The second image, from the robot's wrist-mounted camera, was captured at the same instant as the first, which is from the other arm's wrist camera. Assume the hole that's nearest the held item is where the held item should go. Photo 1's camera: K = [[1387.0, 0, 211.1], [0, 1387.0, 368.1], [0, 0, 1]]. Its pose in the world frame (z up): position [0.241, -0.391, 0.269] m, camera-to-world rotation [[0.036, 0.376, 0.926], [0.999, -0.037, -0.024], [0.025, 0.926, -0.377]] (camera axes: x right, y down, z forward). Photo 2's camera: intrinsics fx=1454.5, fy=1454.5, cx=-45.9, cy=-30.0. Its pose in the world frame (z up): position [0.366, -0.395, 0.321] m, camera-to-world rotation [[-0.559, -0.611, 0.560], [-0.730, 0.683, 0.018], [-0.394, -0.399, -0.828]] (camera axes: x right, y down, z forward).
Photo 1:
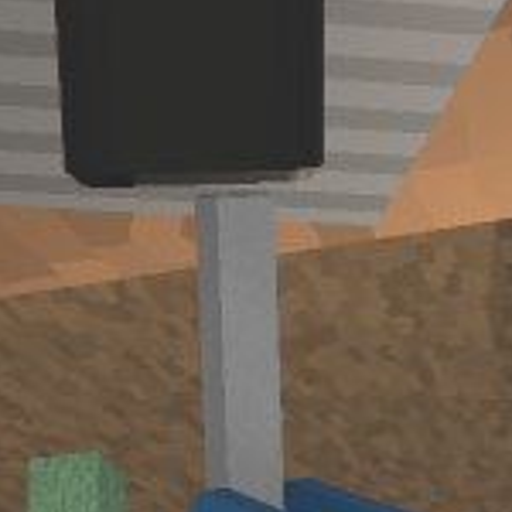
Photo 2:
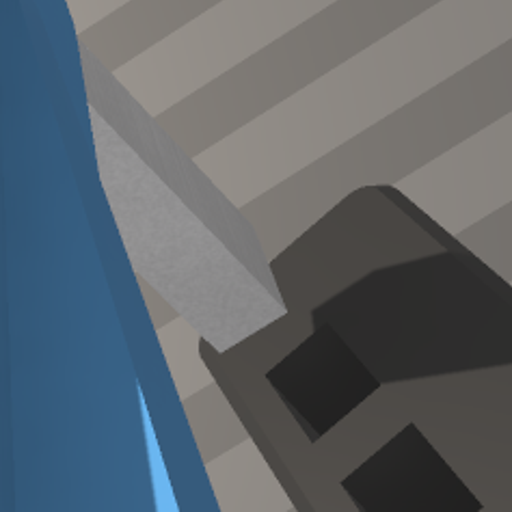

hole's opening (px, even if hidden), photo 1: (231, 133)
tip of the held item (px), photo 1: (232, 192)
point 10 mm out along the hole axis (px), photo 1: (232, 206)
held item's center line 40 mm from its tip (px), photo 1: (243, 469)
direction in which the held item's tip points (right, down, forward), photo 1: [-0.04, -0.99, -0.14]
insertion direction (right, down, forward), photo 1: [-0.02, -0.95, -0.32]
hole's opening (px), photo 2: (320, 380)
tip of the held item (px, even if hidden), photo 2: (240, 291)
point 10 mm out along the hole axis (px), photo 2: (260, 314)
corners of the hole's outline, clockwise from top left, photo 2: (264, 375), (326, 321), (381, 385), (312, 443)
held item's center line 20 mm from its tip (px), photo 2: (130, 177)
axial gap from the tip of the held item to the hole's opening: 9.4 mm
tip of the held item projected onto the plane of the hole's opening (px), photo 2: (294, 350)
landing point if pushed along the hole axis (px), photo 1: (231, 125)
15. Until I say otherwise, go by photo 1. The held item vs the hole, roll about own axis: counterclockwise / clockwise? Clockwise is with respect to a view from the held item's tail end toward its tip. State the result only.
clockwise
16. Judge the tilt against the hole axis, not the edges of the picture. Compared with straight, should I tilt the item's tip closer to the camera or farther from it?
Closer to the camera.
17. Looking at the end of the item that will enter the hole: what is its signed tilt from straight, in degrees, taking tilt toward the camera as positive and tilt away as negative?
-11°
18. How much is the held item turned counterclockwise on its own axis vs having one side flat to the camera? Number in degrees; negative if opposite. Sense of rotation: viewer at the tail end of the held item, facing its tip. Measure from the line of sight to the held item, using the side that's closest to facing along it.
-15
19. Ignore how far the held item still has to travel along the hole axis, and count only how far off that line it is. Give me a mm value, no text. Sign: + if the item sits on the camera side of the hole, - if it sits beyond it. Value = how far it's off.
-6.5
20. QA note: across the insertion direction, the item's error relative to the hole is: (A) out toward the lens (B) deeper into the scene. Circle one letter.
B
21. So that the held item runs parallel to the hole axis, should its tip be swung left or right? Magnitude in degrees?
right, 1°
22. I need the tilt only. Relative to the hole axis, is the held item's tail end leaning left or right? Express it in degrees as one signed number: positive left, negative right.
-1
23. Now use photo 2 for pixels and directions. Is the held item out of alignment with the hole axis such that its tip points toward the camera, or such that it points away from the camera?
away
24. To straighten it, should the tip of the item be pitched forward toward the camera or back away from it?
The tip should be pitched forward toward the camera.
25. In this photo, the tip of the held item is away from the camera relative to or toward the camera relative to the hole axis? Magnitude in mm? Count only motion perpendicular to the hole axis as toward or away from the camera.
away, 6.5 mm
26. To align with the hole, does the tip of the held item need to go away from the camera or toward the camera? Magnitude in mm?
toward, 6.5 mm
